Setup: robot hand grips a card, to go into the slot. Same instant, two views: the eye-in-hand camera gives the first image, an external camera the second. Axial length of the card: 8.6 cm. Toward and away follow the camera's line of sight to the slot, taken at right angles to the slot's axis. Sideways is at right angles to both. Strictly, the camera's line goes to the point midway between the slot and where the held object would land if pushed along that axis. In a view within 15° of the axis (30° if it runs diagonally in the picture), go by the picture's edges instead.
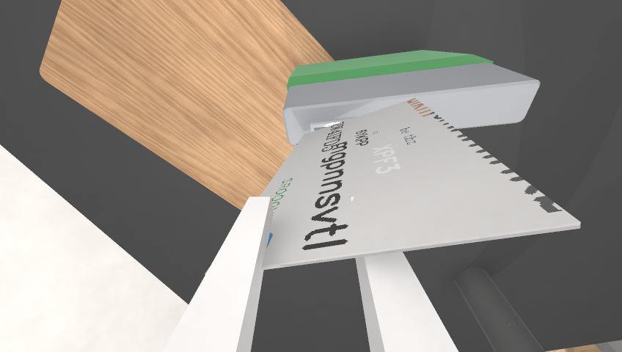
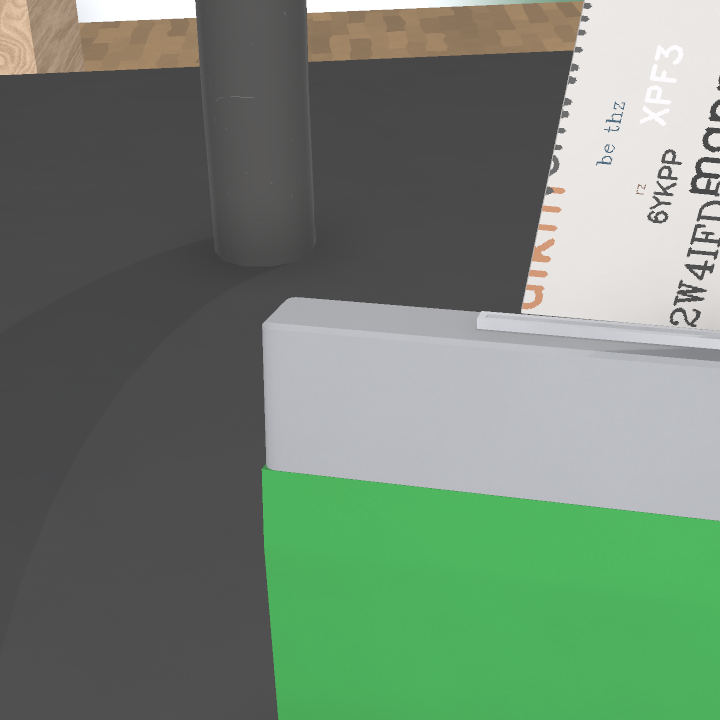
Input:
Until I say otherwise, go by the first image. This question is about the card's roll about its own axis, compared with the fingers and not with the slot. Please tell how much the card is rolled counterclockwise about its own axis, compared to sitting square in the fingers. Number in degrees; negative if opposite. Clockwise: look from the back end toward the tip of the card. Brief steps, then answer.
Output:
Across its tip, its midline runs from [306, 134] to [411, 99]
Square in the fingers, that would run from [302, 116] to [411, 120]
So it's rolled about 21° counterclockwise
Answer: 21
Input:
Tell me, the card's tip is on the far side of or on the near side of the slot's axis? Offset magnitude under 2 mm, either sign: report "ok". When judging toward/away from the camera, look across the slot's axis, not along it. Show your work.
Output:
The first image: tip at [354, 118], slot at [369, 124]
The second image: tip at [643, 323], slot at [609, 325]
Let g be the gap along the axis, d the offset away from the first image's camera, and s the offset to the right in the first image
s ≈ -5.2 mm
In the first image it looks -5.6 mm out along the axis: 0.48 g + 0.88 d + 0.04 s = -5.6
In the second image it looks 0.9 mm out along the axis: 0.94 g + 0.32 d - 0.1 s = 0.9
Solving: g = 3.1 mm, d = -7.8 mm
Answer: near side
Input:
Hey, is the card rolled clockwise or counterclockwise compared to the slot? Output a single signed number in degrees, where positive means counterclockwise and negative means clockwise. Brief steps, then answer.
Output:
Across its tip, its midline runs from [306, 134] to [411, 99]
Matched to the slot, that would run from [302, 121] to [412, 115]
So it's rolled about 16° counterclockwise
Answer: 16
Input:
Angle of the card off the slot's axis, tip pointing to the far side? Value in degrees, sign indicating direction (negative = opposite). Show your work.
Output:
Tip at [354, 118]
50 mm back along its center line: [352, 160]
If it were straight, that would be at [380, 187]
The difference has a component of 31.9 px to the near side
At about 2.64 px/mm, that's 31.9 / 2.64 = 12.1 mm
Its back end leans asin(12.1 / 50) = 14° that way, so its tip points to the far side
Answer: 14
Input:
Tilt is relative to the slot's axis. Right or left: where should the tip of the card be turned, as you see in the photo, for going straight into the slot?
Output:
left
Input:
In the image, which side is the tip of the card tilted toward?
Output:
Right
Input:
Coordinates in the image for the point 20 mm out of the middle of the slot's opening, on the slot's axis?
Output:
[378, 144]
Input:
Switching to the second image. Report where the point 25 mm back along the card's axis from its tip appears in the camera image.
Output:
[669, 223]
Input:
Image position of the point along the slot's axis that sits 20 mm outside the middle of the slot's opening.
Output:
[615, 239]
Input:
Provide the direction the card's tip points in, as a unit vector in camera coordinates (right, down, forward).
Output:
[-0.11, 0.82, 0.56]
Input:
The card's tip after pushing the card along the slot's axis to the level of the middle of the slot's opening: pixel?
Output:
[642, 336]
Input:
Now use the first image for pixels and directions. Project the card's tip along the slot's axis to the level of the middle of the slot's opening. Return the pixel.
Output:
[354, 115]
